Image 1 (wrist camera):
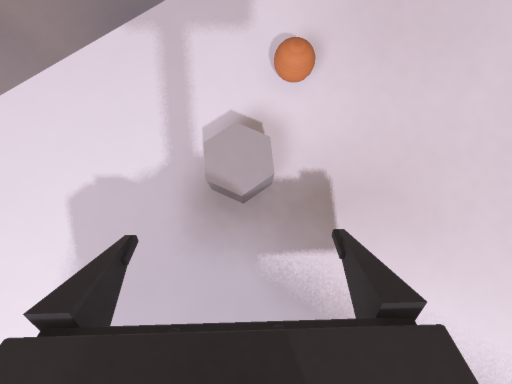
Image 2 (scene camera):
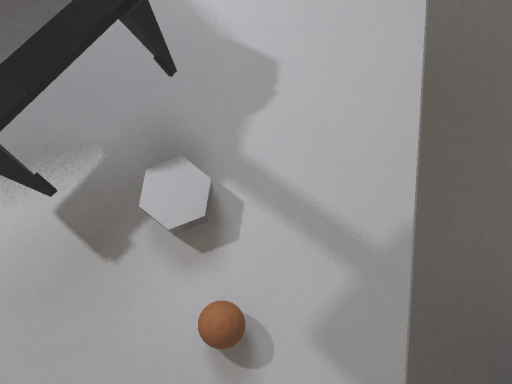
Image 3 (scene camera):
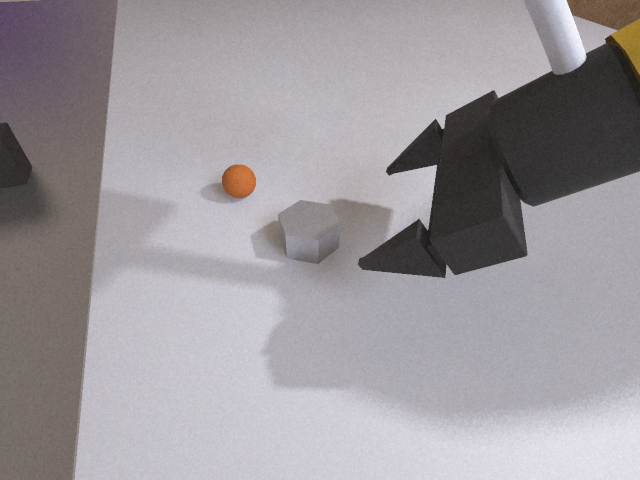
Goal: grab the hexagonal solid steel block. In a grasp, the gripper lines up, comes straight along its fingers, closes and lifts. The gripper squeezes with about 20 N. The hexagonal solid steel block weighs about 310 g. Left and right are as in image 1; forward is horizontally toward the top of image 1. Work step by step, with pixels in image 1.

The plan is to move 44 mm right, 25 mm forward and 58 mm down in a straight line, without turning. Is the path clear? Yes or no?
Path of the gripper's tip: (235, 234) to (301, 206)
Height above the table: 45 mm to -13 mm
After 59 mm, a finger hits the table at (217, 215).
Answer: No
